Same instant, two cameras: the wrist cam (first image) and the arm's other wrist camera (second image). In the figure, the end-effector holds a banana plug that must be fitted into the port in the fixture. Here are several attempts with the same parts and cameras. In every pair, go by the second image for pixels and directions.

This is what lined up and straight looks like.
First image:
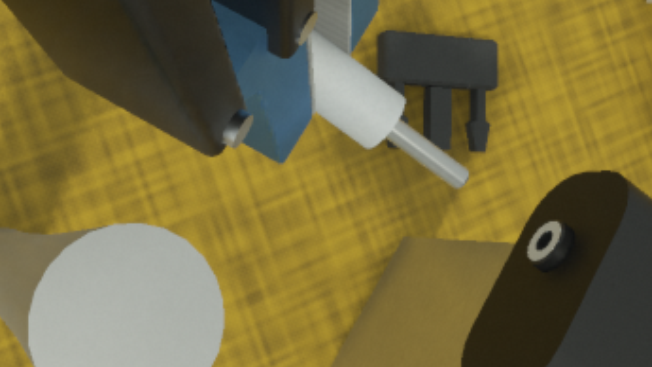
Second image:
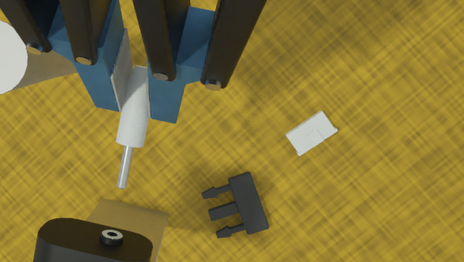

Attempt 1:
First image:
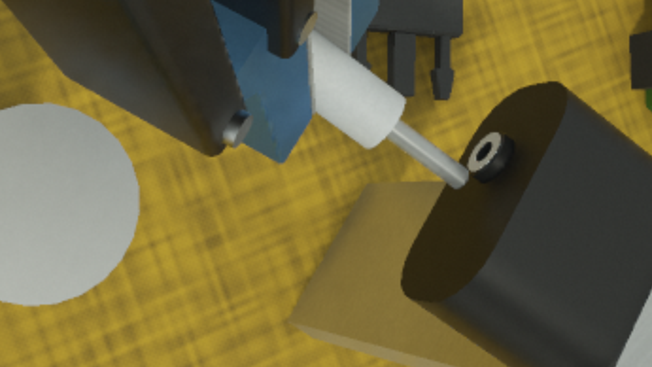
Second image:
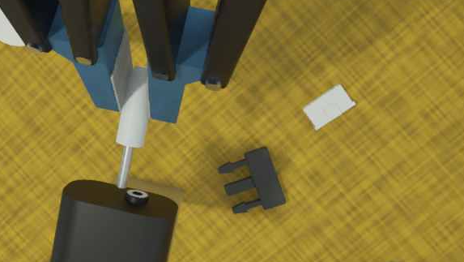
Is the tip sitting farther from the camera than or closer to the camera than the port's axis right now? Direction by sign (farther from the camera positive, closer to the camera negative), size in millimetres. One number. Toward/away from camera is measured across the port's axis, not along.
+0.5
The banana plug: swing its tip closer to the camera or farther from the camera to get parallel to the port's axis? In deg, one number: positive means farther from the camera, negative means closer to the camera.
0

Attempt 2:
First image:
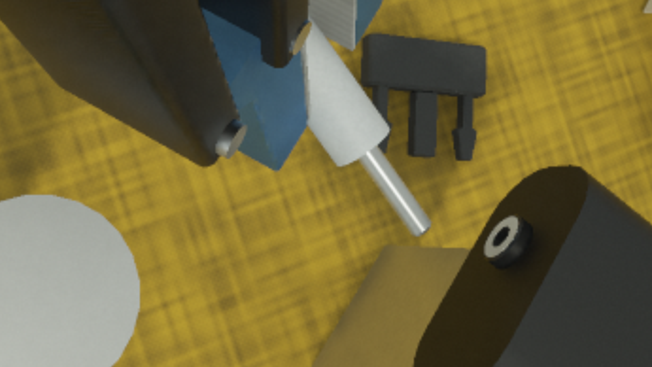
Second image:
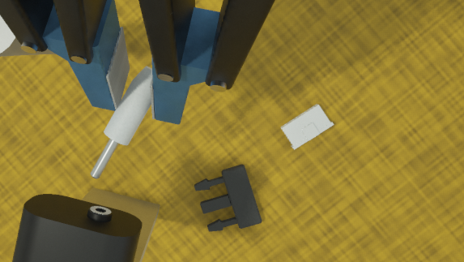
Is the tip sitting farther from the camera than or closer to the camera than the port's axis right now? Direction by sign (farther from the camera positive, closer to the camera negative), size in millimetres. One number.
+5.5
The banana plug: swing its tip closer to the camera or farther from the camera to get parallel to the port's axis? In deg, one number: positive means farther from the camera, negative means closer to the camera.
-5

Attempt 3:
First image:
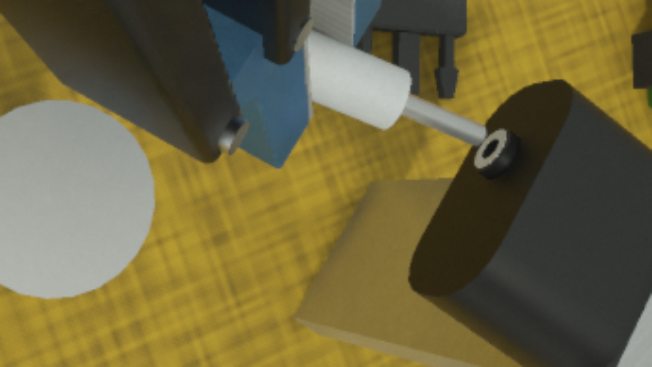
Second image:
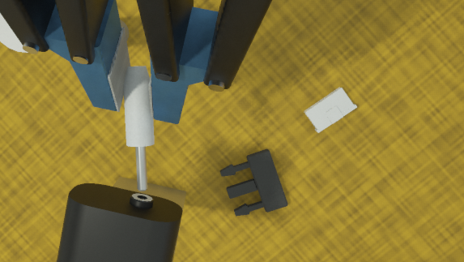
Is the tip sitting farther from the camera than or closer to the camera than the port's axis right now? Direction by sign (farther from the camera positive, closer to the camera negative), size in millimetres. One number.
-2.7
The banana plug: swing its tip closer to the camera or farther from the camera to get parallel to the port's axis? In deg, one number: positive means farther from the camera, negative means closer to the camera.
+2

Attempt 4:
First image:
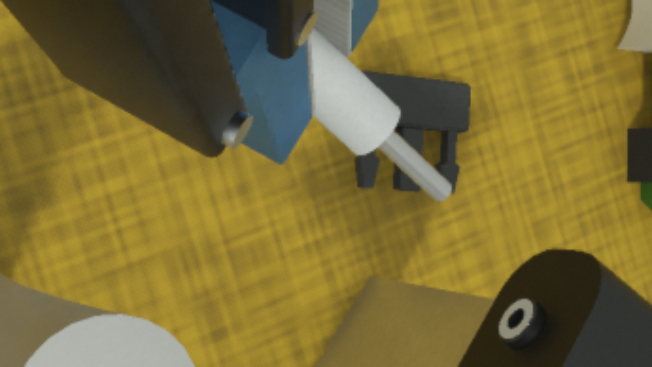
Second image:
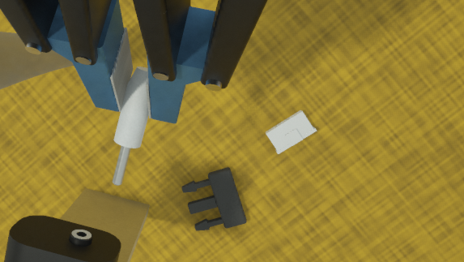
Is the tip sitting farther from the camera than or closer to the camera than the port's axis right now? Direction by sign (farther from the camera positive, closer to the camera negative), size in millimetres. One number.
-1.7
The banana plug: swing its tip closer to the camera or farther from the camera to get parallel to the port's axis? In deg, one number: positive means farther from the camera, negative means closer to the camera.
-4

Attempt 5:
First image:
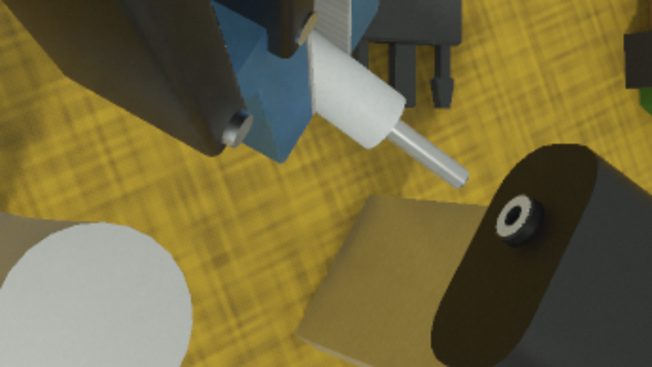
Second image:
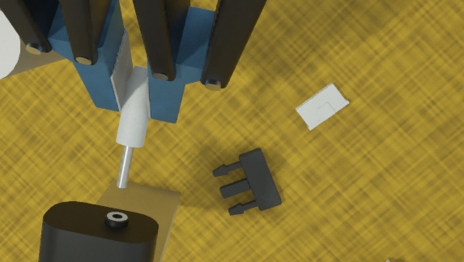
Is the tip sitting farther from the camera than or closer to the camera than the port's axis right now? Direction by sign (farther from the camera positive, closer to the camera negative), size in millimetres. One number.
-0.1
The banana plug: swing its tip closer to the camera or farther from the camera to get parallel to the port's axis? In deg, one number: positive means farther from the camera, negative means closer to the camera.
+3
